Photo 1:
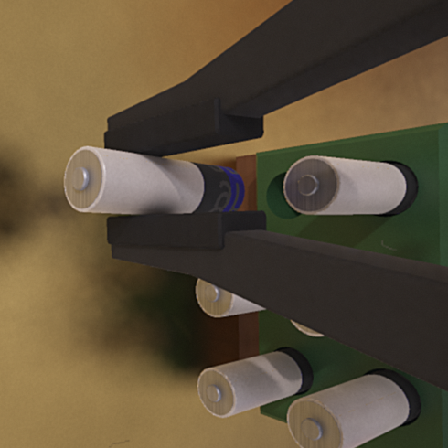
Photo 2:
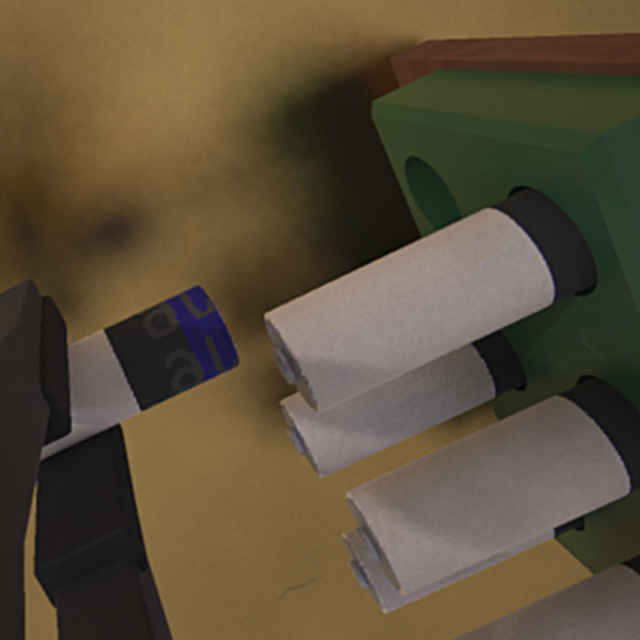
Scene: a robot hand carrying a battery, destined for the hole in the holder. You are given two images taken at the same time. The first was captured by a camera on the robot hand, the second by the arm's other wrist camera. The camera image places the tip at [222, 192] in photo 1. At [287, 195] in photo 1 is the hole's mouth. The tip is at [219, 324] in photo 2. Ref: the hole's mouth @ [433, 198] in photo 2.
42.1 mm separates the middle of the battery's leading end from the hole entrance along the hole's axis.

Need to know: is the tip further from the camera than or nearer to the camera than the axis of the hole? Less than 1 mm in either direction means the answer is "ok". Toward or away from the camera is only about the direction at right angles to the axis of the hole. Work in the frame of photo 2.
Nearer

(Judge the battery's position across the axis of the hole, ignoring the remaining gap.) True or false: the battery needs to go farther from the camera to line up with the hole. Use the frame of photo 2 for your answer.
True

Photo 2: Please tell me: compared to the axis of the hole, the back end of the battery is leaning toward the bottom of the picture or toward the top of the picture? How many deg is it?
Up, 0.3°

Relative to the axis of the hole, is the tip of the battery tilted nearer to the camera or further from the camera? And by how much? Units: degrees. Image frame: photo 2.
Further, 4.6°

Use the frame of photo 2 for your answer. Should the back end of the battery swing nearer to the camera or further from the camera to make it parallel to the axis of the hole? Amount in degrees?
Further, 4.6°

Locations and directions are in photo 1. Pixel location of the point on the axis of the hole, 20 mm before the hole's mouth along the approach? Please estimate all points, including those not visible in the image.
[249, 194]

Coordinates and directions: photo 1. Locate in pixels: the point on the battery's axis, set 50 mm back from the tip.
[82, 179]

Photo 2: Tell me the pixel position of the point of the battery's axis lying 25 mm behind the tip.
[79, 390]

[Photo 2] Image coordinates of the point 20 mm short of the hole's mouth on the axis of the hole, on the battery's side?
[324, 250]

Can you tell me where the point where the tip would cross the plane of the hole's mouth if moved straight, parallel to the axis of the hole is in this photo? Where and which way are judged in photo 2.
[458, 210]

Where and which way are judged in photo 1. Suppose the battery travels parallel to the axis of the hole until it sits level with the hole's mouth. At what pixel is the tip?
[309, 195]

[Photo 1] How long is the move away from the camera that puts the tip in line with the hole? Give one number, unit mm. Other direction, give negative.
7.6

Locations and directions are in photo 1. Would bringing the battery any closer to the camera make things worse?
Yes

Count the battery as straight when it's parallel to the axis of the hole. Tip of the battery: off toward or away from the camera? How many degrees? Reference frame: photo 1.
Away, 3.9°
